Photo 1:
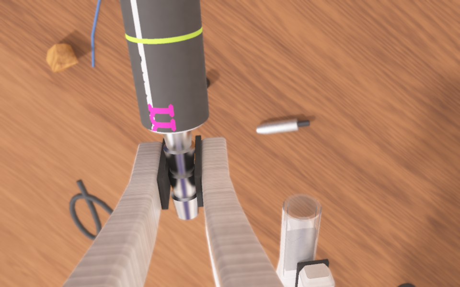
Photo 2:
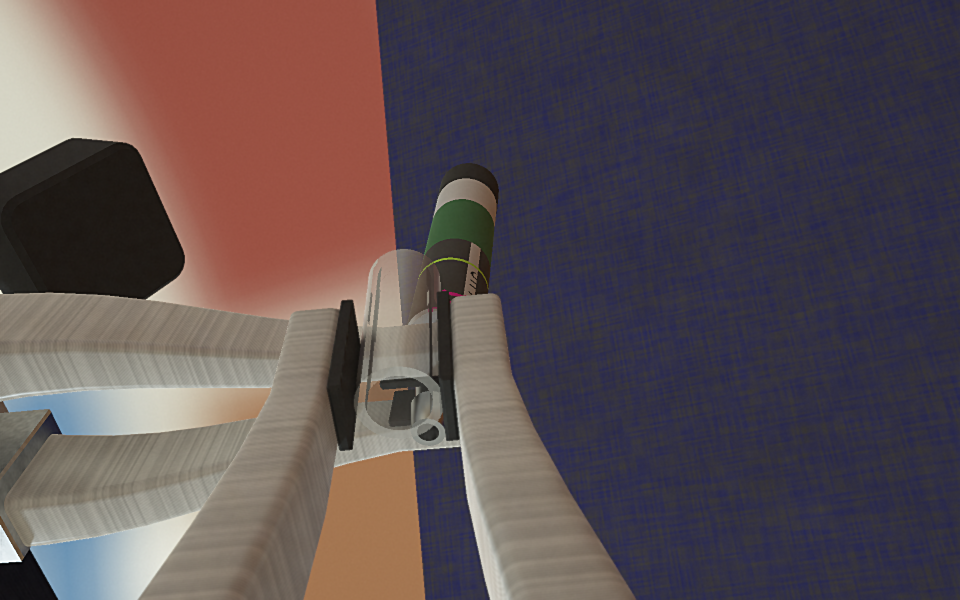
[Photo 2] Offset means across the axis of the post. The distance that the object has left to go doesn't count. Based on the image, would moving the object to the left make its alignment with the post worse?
Yes
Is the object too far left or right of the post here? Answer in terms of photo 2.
left
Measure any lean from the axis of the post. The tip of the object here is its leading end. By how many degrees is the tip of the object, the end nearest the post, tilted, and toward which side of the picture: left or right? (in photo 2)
6.3° to the left
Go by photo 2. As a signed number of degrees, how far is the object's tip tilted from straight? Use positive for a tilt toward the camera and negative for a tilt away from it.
-1.9°
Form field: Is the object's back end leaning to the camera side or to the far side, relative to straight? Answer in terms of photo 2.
The back end leans 1.9° to the camera side.
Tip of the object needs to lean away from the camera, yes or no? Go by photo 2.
No
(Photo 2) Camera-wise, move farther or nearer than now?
Farther
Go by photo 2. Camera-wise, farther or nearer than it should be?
Nearer
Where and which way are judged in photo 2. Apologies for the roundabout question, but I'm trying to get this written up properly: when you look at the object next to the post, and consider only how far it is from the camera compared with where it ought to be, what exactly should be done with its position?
Move it farther from the camera
